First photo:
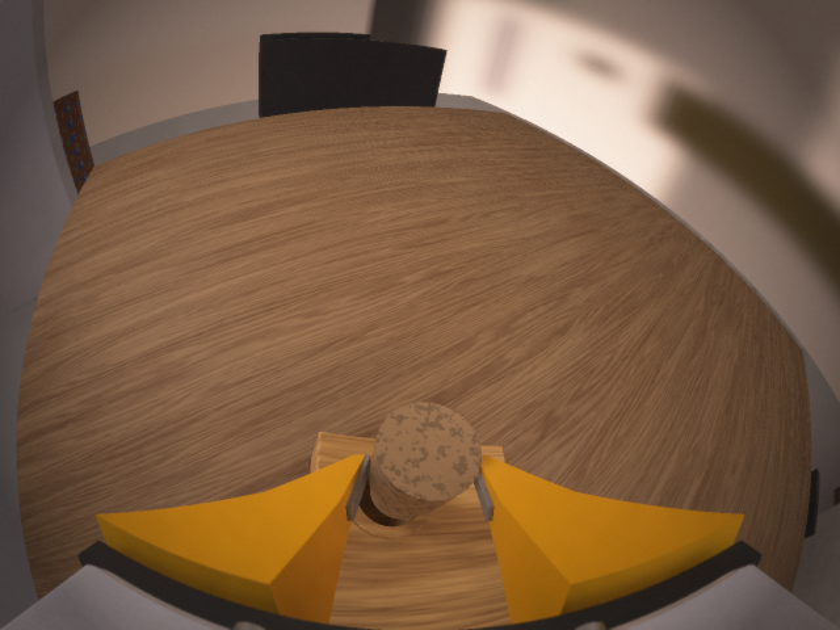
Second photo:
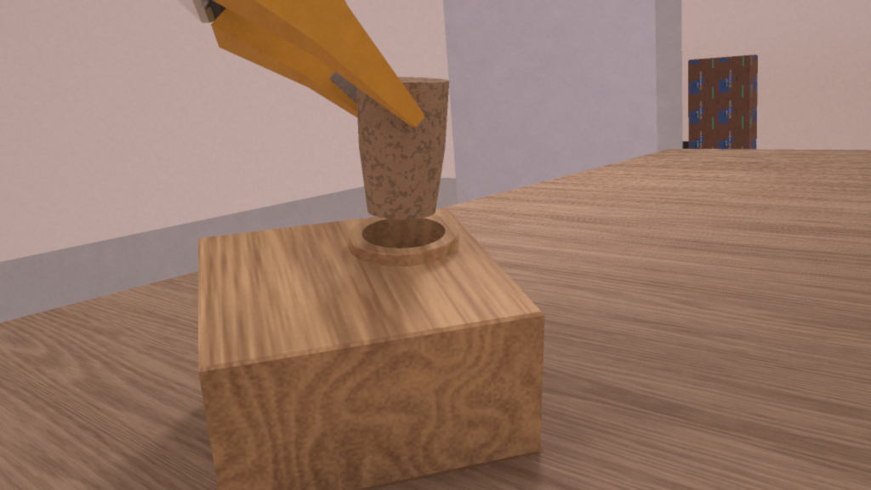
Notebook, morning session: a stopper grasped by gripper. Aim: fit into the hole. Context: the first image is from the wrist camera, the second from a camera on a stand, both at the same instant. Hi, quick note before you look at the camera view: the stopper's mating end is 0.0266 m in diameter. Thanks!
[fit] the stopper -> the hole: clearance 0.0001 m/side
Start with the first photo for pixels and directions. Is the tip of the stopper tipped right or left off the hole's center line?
right
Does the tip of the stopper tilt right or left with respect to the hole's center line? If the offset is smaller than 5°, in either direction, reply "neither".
right
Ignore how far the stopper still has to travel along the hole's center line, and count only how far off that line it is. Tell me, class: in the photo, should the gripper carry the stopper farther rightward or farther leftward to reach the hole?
It should carry it farther leftward.
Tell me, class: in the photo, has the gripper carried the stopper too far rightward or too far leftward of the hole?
It has carried it too far rightward.
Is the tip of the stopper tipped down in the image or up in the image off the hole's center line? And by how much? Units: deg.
down, 4°
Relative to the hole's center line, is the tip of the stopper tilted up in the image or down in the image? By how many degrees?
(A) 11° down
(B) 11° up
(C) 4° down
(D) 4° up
C
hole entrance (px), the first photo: (390, 492)
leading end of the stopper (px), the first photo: (399, 491)
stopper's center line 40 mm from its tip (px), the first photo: (430, 449)
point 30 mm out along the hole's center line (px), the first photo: (419, 474)
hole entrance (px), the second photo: (403, 231)
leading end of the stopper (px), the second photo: (401, 211)
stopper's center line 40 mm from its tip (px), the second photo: (402, 82)
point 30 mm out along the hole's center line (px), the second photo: (399, 140)
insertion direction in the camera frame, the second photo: [0.02, 0.92, 0.39]
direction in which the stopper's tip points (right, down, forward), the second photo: [-0.02, 0.96, 0.27]
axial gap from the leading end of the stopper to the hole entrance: 7.5 mm
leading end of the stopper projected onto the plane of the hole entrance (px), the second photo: (402, 233)
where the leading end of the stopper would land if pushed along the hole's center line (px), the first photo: (393, 494)
